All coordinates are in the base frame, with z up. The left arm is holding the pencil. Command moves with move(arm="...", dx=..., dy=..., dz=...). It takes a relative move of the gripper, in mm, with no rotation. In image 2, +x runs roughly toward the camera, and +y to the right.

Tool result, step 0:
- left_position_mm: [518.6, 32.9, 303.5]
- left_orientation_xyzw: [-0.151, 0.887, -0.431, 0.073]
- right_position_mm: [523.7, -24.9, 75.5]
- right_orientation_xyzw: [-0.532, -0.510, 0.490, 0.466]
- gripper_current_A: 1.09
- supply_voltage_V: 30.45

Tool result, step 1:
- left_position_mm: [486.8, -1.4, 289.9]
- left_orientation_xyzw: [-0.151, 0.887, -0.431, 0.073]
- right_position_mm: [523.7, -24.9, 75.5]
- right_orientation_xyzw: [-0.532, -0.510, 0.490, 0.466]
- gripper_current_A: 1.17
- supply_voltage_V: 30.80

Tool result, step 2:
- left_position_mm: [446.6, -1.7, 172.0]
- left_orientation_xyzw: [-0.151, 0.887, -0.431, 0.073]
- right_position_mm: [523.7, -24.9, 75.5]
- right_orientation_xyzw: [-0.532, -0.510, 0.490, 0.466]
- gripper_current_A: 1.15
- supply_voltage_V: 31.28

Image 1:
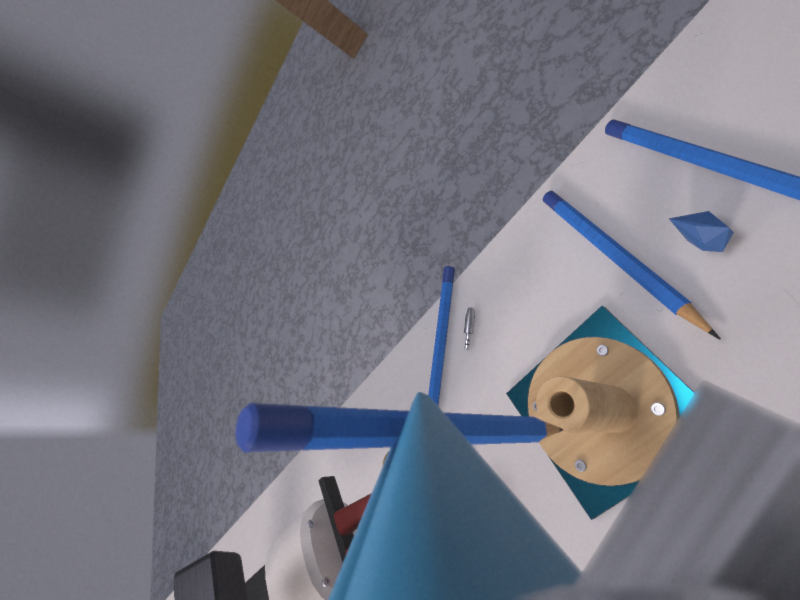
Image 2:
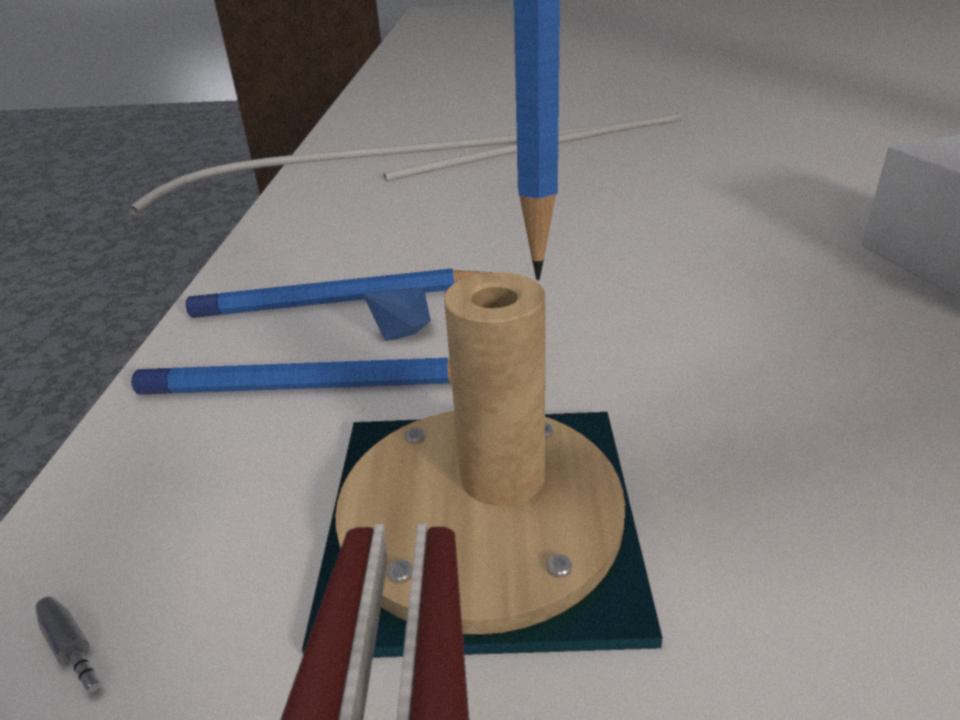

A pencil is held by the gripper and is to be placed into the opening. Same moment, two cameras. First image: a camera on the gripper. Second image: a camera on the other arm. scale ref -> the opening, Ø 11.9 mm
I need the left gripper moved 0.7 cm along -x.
move(arm="left", dx=-7.0, dy=0.0, dz=0.0)

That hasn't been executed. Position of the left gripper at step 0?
[518.6, 32.9, 303.5]

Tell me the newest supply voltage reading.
31.28 V

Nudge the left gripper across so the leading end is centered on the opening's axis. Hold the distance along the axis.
move(arm="left", dx=-4.7, dy=-10.8, dz=0.0)
